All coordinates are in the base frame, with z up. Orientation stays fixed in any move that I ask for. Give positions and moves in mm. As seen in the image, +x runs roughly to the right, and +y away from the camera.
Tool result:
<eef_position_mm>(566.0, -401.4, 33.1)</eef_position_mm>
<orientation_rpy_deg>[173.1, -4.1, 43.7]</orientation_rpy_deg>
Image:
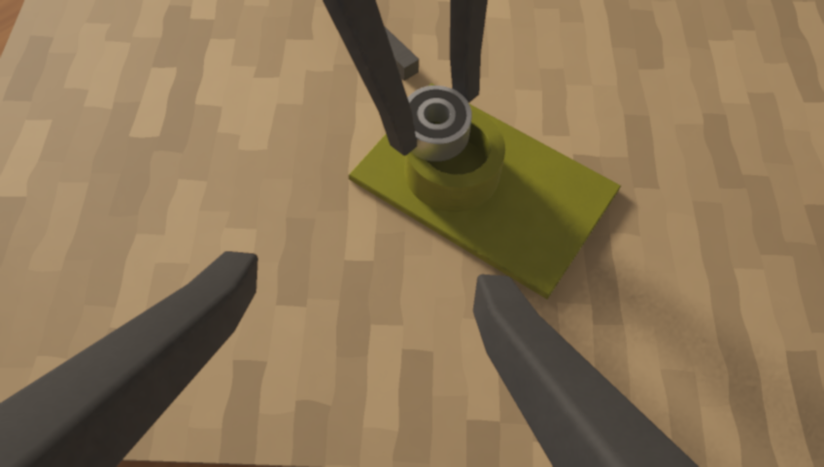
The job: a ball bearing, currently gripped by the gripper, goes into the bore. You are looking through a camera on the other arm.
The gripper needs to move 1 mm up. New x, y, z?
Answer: (566.0, -401.4, 34.1)
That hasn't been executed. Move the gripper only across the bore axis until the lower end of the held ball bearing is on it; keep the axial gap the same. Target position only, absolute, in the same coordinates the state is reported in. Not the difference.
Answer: (574.1, -407.1, 33.1)
